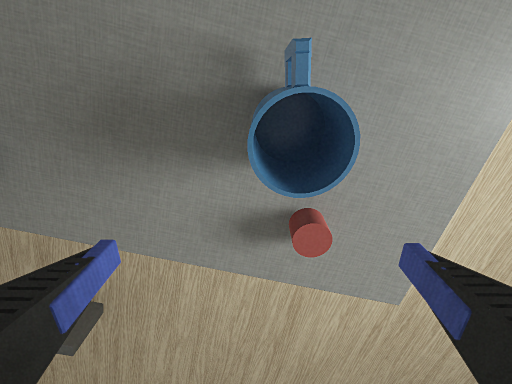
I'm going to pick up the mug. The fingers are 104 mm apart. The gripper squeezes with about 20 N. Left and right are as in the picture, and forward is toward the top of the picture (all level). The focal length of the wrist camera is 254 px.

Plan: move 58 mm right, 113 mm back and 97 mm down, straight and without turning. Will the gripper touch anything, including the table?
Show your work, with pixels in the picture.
Path of the gripper's tip: [258, 252] to [323, 292]
Height above the table: 178 mm to 81 mm
Nothing is in the way.
Answer: No
